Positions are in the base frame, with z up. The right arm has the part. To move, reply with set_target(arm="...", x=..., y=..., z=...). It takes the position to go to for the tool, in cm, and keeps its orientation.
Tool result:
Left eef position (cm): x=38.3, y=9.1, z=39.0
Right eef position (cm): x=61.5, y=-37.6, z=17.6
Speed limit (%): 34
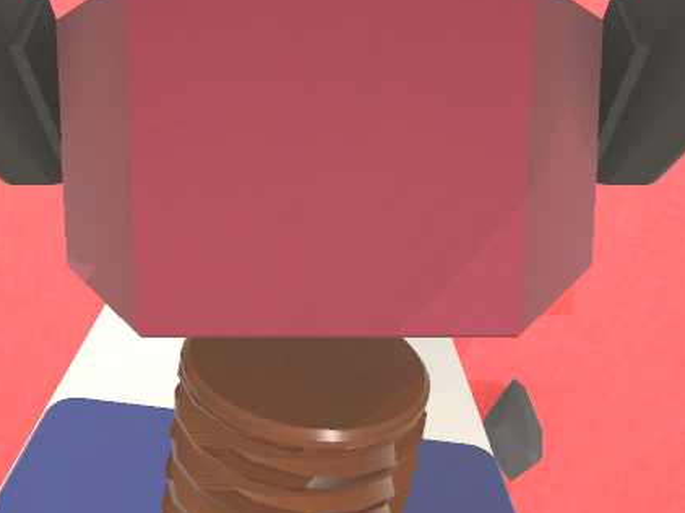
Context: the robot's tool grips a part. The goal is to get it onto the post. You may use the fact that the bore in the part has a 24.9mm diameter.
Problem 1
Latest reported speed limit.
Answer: 34%
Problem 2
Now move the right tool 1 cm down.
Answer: set_target(arm="right", x=61.5, y=-37.6, z=16.6)
